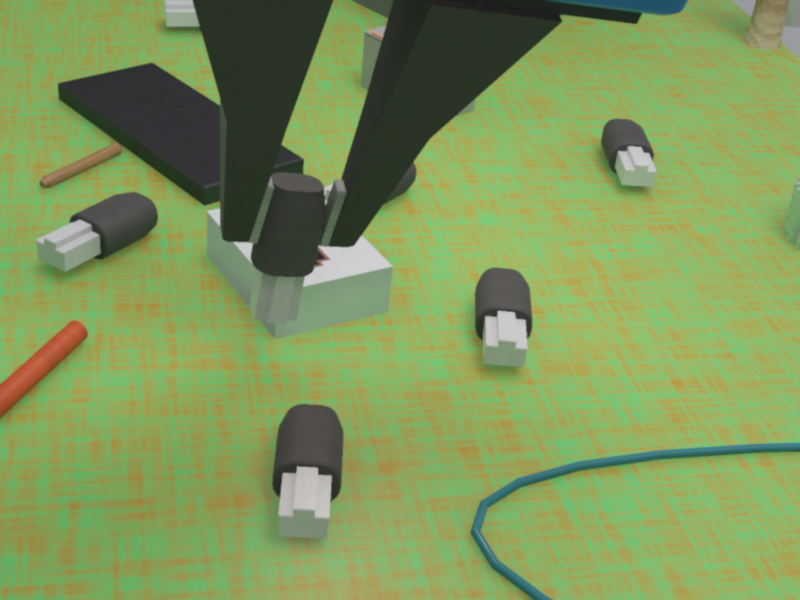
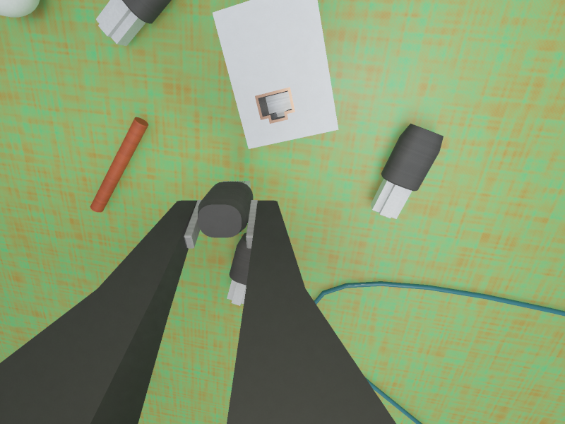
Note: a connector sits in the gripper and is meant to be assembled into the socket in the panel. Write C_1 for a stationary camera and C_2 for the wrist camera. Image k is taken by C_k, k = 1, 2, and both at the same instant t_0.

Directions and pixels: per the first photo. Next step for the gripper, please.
Swing the connector's rear end 7° to the left and 4° nearer to the camera, pivoting on its leading end. Turn it 13° anticlockwise, as seen from its rear end. Shift the connector 8 mm to the right and 37 mm further from the camera. Then guide it straight in.
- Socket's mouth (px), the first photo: [301, 256]
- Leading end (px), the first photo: [272, 314]
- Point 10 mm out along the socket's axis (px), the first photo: [303, 227]
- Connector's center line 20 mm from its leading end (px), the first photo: [284, 248]
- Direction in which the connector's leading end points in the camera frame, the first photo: [-0.21, 0.86, 0.46]
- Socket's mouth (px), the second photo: [275, 104]
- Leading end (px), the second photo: [237, 188]
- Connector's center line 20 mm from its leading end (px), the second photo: [229, 202]
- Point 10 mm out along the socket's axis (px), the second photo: [270, 105]
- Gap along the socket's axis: 4 mm
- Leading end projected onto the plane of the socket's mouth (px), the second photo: [239, 185]
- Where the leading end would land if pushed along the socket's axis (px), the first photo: [272, 325]
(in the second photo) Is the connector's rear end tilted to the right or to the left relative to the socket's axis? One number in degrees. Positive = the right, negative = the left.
8
